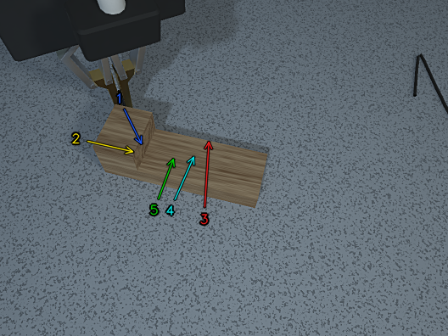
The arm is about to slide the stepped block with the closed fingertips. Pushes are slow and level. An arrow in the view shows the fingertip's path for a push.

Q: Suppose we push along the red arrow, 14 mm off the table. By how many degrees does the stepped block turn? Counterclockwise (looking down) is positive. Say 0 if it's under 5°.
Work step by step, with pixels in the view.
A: The push goes from [204, 207] to [208, 141].
In the view, it goes mostly up.
The center of mass is at [171, 156].
The push's line passes right of the center of mass.
Pushing up, right of the center of mass, turns it counterclockwise.
Answer: 40
